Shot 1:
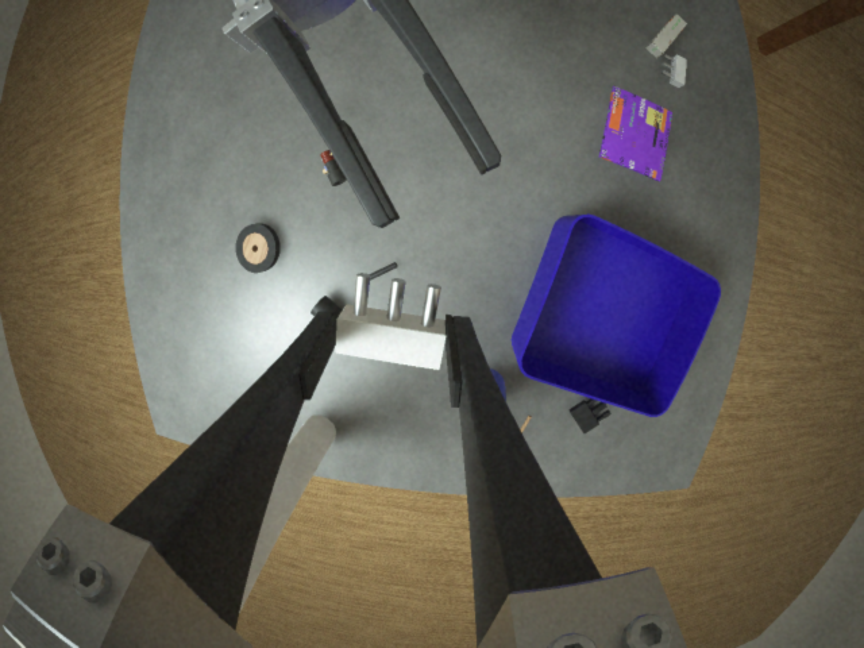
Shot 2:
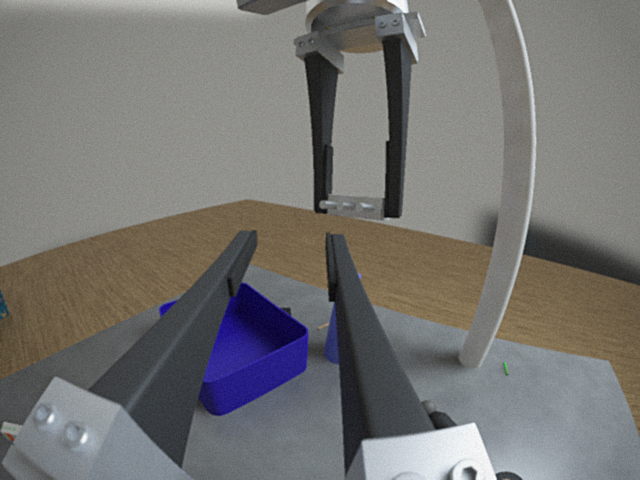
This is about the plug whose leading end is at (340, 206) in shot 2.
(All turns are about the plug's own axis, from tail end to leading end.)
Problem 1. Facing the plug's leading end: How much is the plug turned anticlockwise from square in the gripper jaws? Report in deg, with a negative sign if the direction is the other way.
-2

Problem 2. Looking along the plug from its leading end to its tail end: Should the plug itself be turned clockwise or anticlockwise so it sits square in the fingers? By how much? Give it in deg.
Anticlockwise, 2°

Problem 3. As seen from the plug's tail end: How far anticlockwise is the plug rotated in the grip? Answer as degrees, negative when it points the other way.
2
